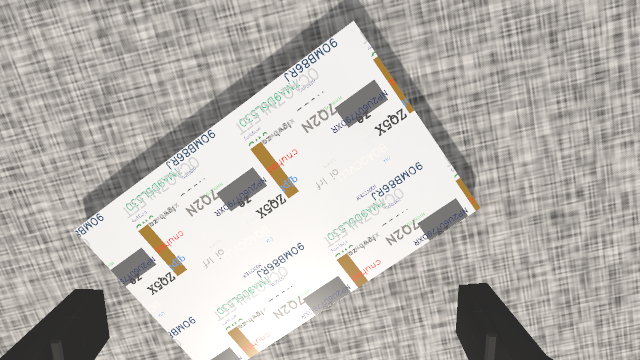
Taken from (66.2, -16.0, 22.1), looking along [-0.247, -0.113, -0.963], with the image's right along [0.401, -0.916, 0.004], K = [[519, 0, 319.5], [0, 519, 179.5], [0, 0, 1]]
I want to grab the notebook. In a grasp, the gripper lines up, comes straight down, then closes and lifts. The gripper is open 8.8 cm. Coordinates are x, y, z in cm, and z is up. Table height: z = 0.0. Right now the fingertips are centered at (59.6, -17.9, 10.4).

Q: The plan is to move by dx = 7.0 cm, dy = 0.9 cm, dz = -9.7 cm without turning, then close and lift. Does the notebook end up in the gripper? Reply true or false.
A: false

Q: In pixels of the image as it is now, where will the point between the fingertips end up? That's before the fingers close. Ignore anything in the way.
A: (344, 33)

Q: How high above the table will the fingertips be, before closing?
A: 0.7 cm
